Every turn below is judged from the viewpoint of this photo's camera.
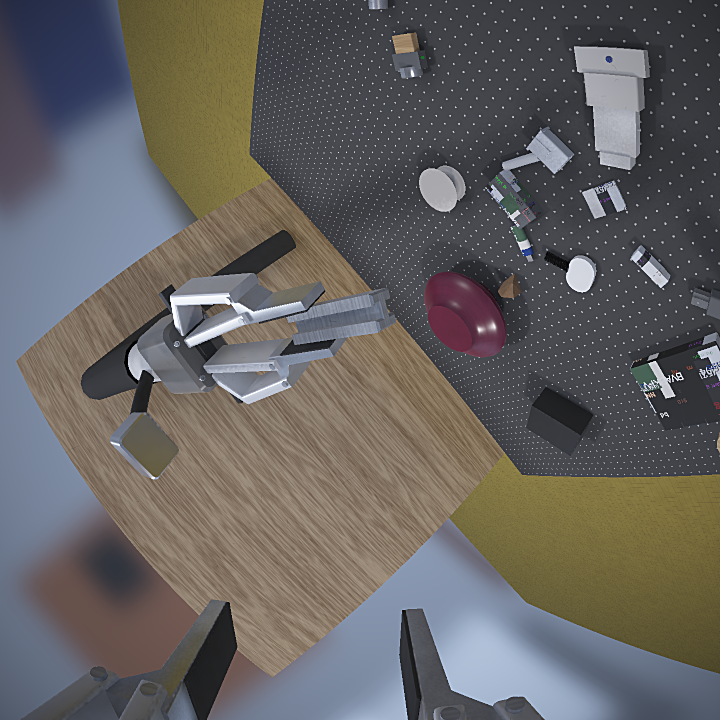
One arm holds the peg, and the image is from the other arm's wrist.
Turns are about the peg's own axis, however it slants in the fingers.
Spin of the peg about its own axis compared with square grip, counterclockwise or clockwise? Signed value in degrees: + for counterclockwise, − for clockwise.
-20

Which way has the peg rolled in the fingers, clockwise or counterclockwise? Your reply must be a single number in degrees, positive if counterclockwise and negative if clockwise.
-20
